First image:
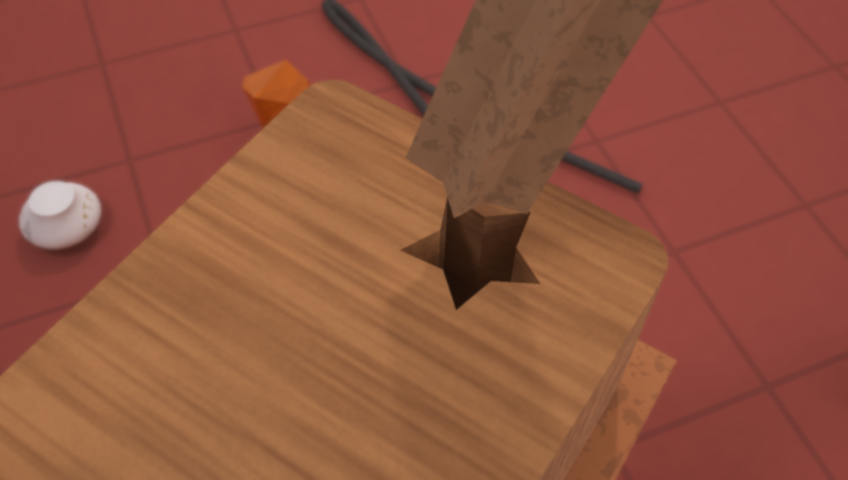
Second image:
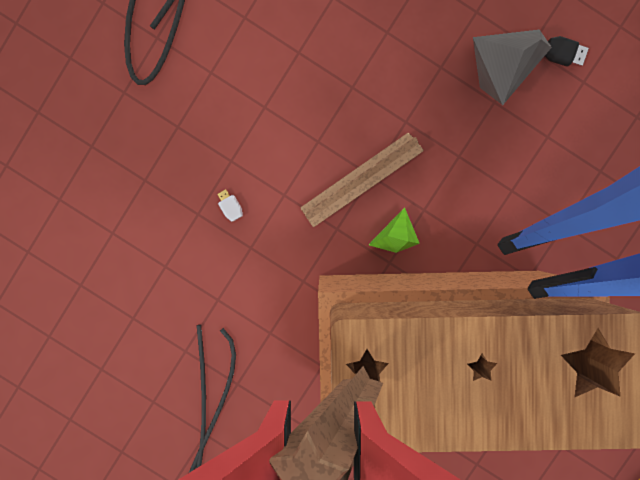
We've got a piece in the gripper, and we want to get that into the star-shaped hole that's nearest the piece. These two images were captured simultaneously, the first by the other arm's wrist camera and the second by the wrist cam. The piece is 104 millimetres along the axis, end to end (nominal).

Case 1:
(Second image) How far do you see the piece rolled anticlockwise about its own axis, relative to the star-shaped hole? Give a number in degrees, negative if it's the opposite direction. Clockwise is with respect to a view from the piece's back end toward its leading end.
-1.8
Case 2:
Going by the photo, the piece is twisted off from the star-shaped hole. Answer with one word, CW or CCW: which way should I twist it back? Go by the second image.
CCW
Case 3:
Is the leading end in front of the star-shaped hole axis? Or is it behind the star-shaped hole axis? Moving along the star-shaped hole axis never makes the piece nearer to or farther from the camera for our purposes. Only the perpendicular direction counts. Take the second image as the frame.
behind
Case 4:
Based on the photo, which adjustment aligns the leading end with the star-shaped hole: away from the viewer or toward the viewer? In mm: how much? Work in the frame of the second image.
3 mm toward
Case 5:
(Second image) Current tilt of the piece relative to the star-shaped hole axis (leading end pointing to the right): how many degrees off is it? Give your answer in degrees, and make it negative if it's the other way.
9.3
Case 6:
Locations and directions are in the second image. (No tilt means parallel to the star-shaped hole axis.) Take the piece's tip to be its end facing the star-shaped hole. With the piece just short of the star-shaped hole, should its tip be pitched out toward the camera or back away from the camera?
Out toward the camera
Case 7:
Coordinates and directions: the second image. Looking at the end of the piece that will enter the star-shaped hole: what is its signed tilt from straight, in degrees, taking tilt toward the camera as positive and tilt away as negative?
-15.4°
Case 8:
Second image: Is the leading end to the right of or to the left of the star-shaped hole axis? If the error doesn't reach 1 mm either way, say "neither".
left
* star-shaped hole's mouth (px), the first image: (475, 248)
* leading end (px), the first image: (470, 175)
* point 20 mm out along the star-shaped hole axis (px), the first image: (483, 165)
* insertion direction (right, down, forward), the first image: [-0.01, 0.59, 0.81]
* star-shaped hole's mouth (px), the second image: (367, 370)
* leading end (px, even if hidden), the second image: (363, 387)
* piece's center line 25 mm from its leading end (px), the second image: (355, 399)
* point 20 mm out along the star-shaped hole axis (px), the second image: (372, 387)
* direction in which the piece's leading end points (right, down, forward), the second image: [0.23, 0.17, 0.96]
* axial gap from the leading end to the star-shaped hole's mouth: 12 mm
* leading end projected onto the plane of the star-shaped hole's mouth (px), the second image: (360, 378)
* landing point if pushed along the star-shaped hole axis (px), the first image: (466, 222)
